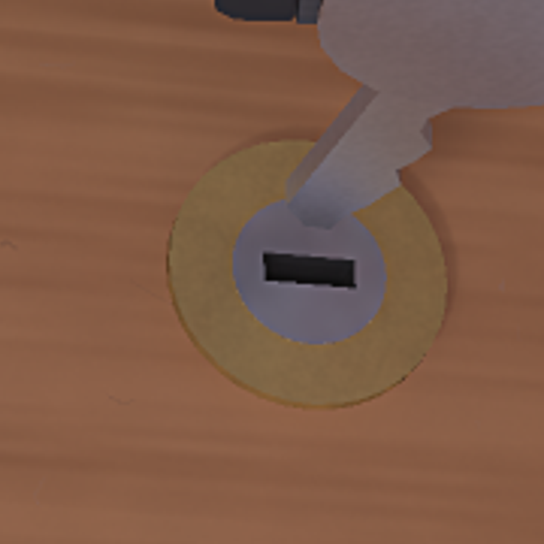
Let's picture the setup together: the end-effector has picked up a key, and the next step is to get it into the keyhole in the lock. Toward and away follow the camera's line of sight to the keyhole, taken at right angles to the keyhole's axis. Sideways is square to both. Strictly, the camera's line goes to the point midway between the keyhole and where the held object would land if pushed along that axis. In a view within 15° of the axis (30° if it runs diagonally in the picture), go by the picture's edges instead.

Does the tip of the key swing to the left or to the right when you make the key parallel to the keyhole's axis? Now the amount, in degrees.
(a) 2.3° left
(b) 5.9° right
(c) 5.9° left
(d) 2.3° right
b
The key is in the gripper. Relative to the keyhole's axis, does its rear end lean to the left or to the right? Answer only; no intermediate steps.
right
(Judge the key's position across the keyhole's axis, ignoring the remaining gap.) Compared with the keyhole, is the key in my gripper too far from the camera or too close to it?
It's too far from the camera.
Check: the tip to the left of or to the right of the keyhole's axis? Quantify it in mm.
1.9 mm left
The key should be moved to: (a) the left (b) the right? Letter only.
b
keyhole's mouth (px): [309, 270]
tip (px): [316, 215]
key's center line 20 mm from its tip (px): [411, 103]
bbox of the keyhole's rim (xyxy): [263, 252, 355, 288]
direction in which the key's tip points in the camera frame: [-0.29, 0.24, 0.93]
